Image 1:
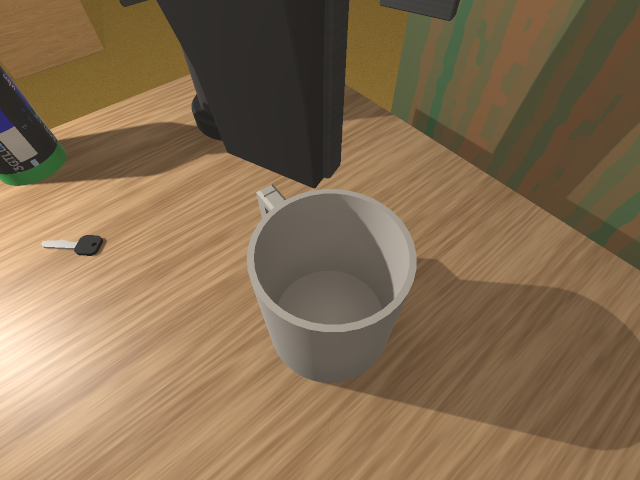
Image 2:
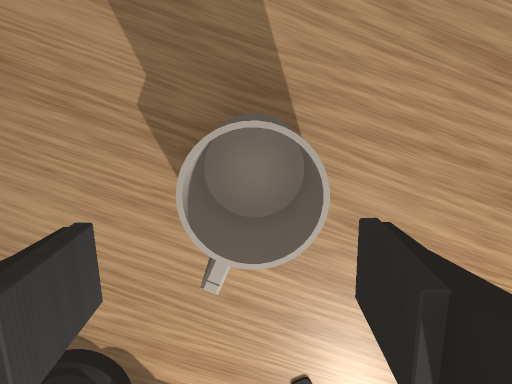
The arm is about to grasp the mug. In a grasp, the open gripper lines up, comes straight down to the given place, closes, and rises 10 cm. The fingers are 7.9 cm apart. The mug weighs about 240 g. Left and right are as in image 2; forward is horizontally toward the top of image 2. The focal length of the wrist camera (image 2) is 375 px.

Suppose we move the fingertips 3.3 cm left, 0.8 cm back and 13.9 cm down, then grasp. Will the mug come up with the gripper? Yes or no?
Yes

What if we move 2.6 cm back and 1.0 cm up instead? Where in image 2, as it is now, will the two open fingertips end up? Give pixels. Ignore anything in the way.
(93, 358) and (359, 354)

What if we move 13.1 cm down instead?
(181, 176) and (304, 174)

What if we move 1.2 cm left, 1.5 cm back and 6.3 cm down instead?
(130, 236) and (294, 234)
